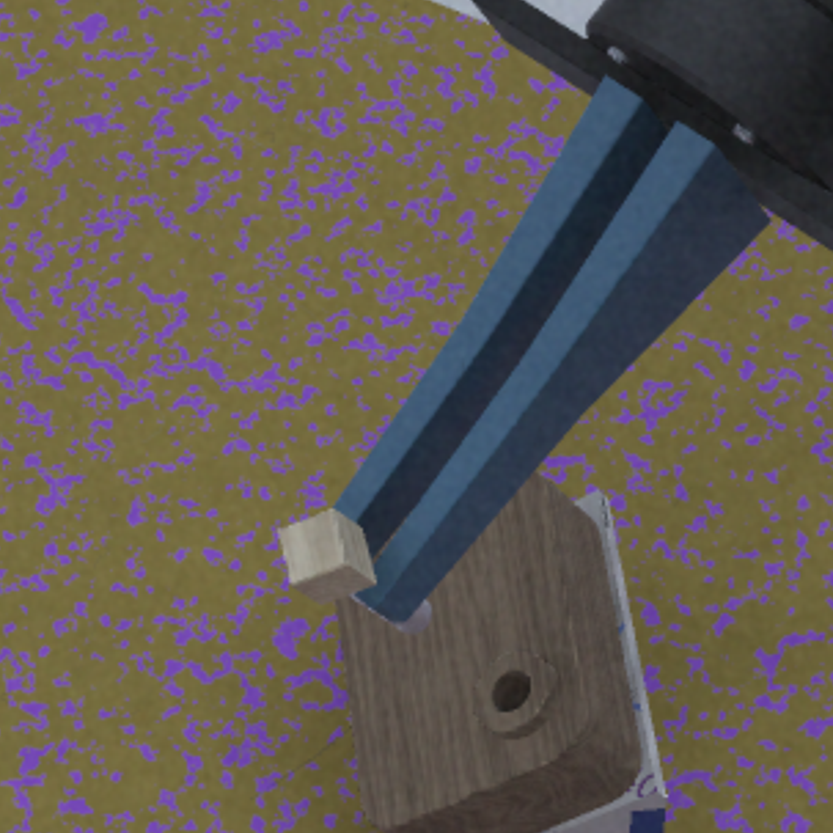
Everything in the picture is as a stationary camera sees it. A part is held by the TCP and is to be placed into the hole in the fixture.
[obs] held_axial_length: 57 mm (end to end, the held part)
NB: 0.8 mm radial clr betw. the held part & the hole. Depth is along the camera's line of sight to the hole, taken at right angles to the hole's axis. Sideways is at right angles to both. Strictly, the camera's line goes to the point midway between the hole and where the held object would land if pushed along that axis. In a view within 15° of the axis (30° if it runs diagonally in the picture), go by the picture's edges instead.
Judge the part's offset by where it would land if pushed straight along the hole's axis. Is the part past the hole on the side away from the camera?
Yes
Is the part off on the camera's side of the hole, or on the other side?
the other side
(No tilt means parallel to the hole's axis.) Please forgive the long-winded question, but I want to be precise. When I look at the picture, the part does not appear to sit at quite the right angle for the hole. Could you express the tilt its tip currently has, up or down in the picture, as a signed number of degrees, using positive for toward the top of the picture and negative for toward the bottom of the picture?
+2°
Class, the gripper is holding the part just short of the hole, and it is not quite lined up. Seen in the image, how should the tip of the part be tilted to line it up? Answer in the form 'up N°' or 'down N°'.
down 2°
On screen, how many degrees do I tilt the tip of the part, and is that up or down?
2°, down
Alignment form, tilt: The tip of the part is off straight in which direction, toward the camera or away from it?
The tip is off straight by 18° away from the camera.
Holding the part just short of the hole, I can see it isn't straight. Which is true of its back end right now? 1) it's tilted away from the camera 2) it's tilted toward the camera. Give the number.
2
